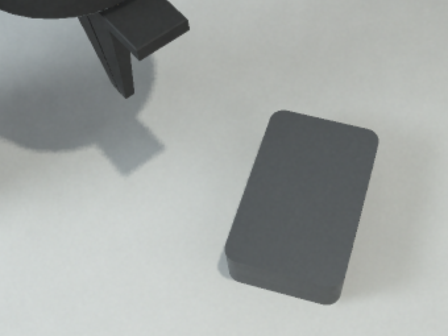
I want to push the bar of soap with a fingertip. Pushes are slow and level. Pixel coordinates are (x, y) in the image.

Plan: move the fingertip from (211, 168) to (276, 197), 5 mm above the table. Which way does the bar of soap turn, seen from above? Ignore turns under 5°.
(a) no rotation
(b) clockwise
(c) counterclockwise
a

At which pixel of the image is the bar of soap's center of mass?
(304, 204)

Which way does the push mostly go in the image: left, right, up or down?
right
